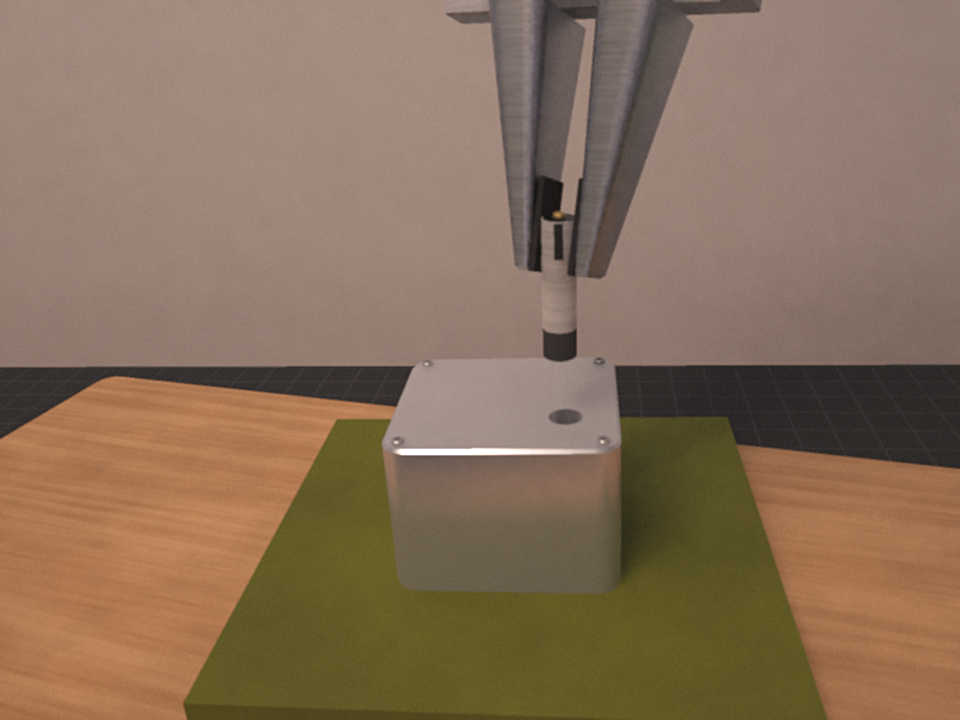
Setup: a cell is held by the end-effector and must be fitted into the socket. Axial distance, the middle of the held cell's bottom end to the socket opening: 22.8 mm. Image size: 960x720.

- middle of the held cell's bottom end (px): [560, 355]
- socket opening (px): [565, 416]
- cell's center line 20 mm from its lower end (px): [559, 295]
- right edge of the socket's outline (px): [582, 416]
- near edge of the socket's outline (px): [565, 424]
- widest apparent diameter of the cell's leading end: 32 px
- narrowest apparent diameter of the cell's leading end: 13 px
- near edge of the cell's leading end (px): [560, 362]
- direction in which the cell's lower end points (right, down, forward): [0.04, 0.91, 0.41]
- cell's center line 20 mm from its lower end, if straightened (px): [558, 295]
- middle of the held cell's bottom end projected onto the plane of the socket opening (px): [561, 420]

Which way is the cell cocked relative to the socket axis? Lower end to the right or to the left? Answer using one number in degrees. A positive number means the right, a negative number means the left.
-1

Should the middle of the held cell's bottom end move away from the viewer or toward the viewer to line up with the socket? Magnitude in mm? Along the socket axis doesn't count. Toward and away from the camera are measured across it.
2.5 mm away
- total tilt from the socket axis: 1 deg
